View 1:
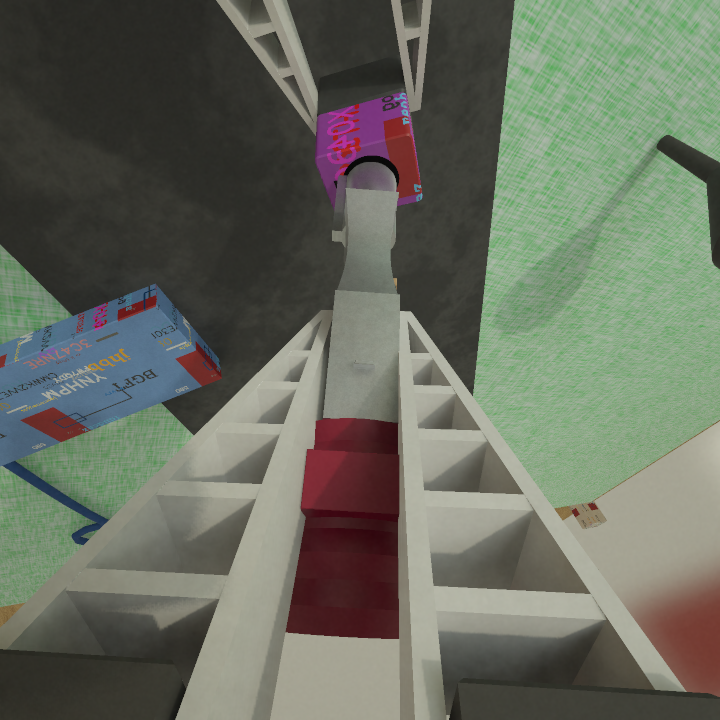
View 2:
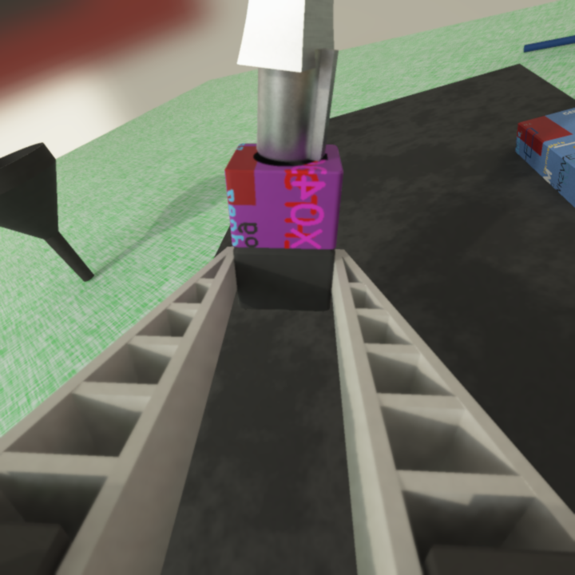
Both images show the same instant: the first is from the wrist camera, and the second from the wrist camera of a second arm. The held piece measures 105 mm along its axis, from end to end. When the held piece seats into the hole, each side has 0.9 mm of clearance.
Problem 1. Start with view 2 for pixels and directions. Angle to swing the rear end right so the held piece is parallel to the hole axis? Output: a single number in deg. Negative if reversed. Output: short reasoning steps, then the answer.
Tip at (285, 152)
20 mm back along its center line: (292, 50)
If it were straight, that would be at (285, 50)
The difference has a component of 6.9 px right
At about 4.96 px/mm, that's 6.9 / 4.96 = 1.4 mm
Its rear end leans asin(1.4 / 20) = 4° that way, so its tip points left
=> -4

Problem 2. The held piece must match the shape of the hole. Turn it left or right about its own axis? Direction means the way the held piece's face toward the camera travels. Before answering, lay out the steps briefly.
Across its tip, its midline runs from (256, 147) to (316, 158)
Matched to the hole, that would run from (253, 149) to (317, 155)
So it's rolled about 18° left
=> Right
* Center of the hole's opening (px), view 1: (371, 180)
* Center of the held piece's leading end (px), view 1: (371, 182)
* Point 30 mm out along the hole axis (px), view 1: (375, 262)
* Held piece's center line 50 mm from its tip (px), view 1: (363, 336)
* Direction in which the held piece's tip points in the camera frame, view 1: [0.05, -0.87, 0.50]
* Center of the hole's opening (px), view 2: (285, 155)
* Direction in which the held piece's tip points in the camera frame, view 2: [-0.07, 0.79, 0.61]
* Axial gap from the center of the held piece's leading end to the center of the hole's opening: 0.8 mm
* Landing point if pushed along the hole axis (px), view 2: (285, 155)
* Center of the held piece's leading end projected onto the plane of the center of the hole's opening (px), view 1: (371, 181)
